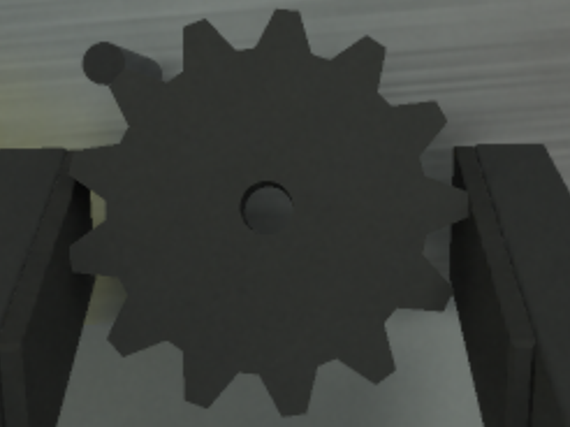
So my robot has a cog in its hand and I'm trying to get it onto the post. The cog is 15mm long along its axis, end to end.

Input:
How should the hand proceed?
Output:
Swing the cog's rear end 5 degrees down in the image, pivoting on its leading end. Move the cog 21.2 mm left and 18.4 mm up in the image. Then guide it straight on.
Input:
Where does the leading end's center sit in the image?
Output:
(268, 211)
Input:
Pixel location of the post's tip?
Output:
(103, 63)
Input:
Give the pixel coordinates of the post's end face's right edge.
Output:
(125, 63)
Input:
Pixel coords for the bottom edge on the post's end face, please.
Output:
(103, 84)
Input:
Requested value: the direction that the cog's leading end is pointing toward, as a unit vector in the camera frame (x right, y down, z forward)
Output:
[0.01, 0.17, 0.98]
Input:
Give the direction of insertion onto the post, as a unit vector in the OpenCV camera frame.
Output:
[0.04, 0.09, 1.00]
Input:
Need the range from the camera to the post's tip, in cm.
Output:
16.7 cm
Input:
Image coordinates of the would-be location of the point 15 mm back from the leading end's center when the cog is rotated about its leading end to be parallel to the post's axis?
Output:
(262, 219)
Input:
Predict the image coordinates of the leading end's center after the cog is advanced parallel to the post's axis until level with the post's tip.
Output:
(270, 209)
